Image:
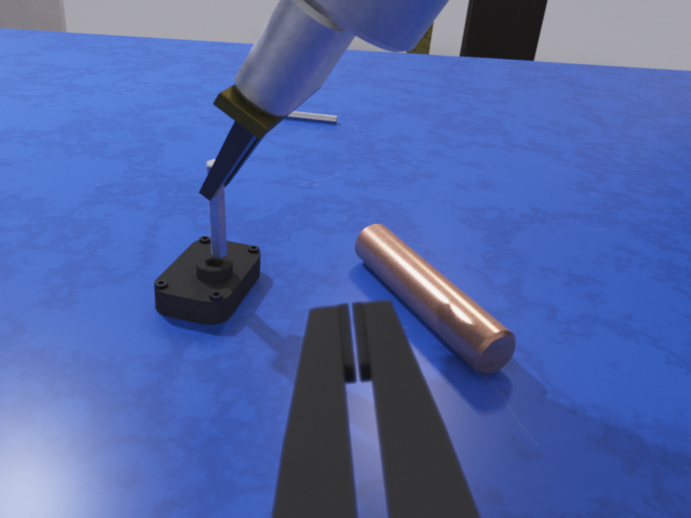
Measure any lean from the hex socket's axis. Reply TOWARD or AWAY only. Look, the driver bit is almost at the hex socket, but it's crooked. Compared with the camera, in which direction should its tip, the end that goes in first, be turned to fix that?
TOWARD
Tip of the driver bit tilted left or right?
Right
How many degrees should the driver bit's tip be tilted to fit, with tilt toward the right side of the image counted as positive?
-2°
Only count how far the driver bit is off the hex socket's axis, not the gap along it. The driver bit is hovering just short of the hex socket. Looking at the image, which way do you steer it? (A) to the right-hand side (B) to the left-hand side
B
